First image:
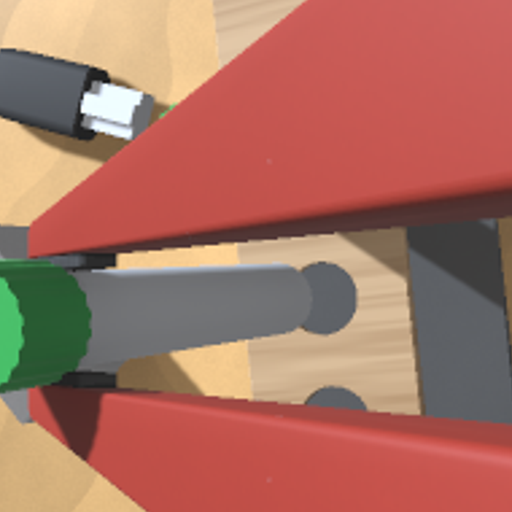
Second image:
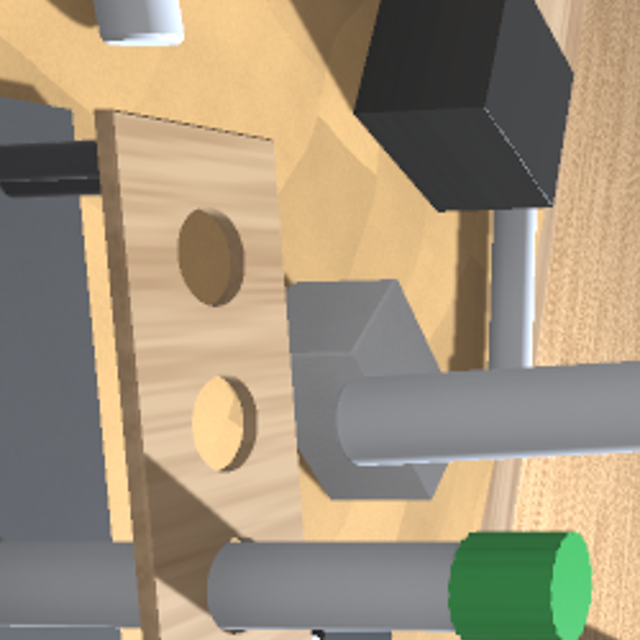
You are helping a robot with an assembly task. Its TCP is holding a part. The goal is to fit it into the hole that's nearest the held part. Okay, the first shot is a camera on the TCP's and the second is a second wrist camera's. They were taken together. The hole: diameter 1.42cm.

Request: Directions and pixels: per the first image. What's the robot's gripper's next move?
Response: Swing the part's tail end 2° toward the top of the picture, pivoting on its tip. Shift the part 0.5 mm to the near side. Then push it straight in.
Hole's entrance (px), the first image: (321, 298)
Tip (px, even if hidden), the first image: (280, 298)
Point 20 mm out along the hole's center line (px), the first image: (282, 298)
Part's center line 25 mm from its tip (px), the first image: (219, 304)
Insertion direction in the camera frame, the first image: [0.54, -0.02, 0.84]
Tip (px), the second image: (354, 421)
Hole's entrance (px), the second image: (226, 423)
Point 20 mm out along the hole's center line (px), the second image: (355, 421)
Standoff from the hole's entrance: 19.6 mm
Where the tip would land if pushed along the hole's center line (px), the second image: (228, 423)
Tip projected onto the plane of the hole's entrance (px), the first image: (318, 298)
